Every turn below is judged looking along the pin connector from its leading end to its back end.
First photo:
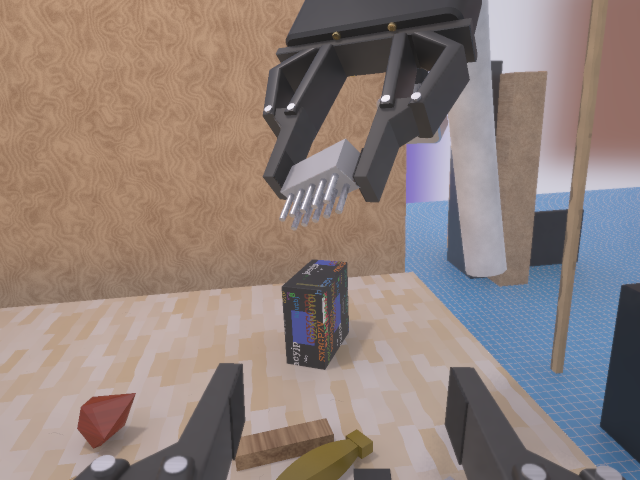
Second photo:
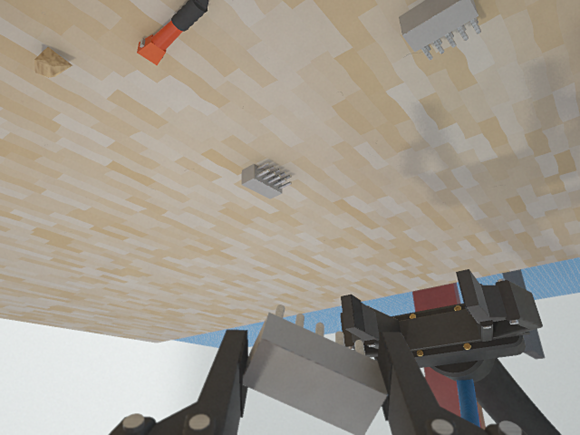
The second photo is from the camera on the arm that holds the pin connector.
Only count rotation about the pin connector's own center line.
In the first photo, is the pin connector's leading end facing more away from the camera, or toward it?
Toward
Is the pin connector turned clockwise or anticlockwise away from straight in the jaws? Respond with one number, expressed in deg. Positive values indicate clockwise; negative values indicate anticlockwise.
-24
